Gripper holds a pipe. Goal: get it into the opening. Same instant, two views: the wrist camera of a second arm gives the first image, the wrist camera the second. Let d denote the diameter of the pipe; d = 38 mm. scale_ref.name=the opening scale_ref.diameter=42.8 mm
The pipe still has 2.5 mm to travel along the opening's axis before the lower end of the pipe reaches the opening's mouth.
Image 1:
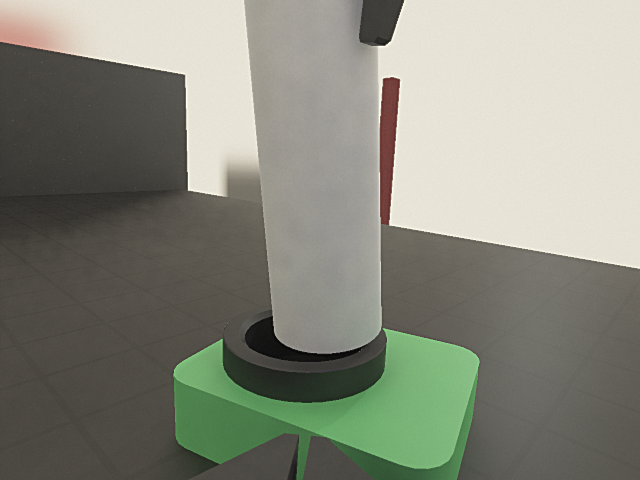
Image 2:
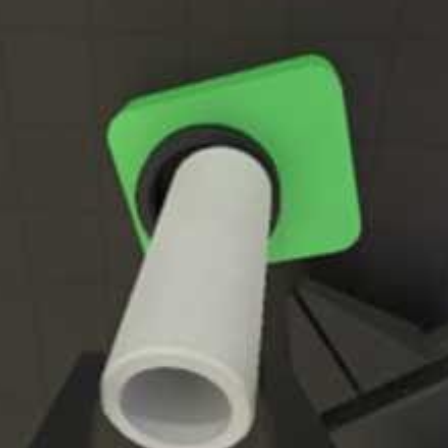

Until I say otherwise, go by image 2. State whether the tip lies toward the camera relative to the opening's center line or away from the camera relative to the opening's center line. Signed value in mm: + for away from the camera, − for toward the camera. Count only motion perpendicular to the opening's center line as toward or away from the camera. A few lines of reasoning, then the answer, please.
Image 2: tip at (221, 194), opening at (206, 203)
Image 1: tip at (327, 324), opening at (305, 330)
Let g be the gap along the axis, d the offset away from image 2's camera, and s the offset to the right in image 2
s ≈ 4.6 mm
In image 2 it looks -4.9 mm out along the axis: 0.39 g + 0.92 d - 0.02 s = -4.9
In image 1 it looks 2.2 mm out along the axis: 0.91 g - 0.23 d - 0.33 s = 2.2
Solving: g = 2.5 mm, d = -6.3 mm
So: -6.3

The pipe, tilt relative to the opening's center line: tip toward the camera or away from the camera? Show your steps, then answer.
If it were straight, the pipe would be seen about 22° from end-on
It's seen about 29° from end-on
Its tail end leans 29 - 22 = 7° away from the camera, so its tip points toward the camera
So: toward
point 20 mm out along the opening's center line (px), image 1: (307, 276)
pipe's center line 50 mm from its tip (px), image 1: (320, 184)
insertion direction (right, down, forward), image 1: [-0.04, 0.98, 0.21]
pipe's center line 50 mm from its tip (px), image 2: (205, 268)
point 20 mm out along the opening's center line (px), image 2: (200, 224)
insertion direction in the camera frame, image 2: [0.15, -0.49, 0.86]
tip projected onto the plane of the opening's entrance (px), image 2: (221, 191)
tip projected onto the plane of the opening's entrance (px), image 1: (327, 330)
